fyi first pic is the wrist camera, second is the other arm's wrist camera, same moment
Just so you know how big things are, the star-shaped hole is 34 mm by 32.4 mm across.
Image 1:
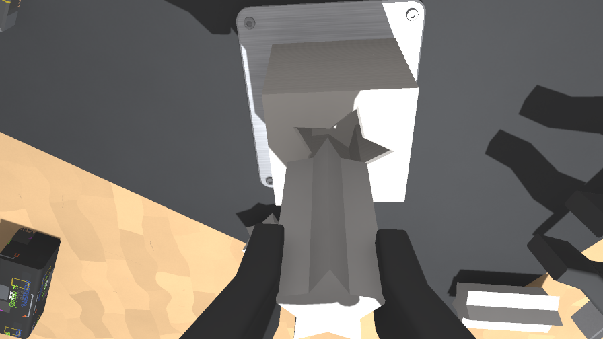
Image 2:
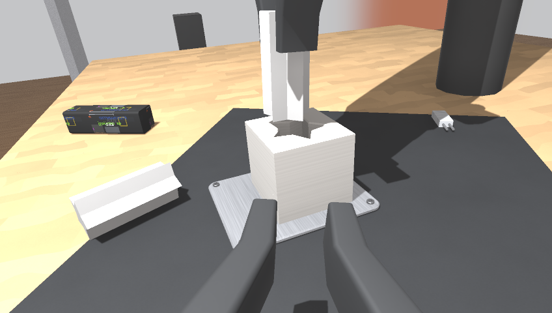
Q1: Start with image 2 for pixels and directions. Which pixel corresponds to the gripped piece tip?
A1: (286, 115)

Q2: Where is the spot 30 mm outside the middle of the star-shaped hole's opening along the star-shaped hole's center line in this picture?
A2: (294, 76)

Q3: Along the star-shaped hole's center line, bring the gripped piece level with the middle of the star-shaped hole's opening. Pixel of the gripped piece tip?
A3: (287, 125)

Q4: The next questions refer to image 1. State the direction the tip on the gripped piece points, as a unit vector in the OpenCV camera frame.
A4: [0.04, -0.56, 0.82]

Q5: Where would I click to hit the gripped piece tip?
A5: (326, 173)

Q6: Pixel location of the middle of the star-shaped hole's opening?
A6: (339, 153)

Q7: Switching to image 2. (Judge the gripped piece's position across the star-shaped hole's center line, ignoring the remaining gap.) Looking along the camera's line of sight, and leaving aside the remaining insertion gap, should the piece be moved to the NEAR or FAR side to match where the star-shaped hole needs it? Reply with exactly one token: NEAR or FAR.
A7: NEAR

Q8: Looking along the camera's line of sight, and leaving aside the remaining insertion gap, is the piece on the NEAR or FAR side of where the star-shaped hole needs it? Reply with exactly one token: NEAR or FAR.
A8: FAR

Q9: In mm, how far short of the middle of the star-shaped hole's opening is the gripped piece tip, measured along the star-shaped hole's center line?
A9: 7 mm

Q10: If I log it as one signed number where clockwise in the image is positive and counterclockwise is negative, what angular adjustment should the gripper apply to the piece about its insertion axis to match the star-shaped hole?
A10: 16°

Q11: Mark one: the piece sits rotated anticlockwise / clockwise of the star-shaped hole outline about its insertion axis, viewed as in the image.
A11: anticlockwise

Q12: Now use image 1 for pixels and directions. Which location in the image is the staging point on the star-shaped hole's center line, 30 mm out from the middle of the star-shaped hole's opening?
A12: (345, 211)

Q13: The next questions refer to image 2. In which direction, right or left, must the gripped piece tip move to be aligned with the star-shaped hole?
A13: right

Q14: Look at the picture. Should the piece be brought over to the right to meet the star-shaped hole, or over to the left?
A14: right

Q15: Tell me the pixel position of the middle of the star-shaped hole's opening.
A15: (296, 127)

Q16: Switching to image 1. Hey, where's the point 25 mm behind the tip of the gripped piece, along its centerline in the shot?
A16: (327, 221)

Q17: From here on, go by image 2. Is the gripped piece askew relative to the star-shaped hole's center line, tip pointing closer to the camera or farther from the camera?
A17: closer

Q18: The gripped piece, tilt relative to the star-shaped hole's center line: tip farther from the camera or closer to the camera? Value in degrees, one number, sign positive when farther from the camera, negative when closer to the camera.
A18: -2

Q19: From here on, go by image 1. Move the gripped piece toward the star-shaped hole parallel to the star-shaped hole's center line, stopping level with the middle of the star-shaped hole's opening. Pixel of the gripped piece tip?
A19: (326, 161)

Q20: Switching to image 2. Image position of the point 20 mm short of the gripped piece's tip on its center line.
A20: (286, 81)

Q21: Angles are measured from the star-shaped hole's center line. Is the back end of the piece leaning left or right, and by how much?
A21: Right, 2°

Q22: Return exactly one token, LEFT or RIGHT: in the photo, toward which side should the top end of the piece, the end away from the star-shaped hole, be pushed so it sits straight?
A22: LEFT
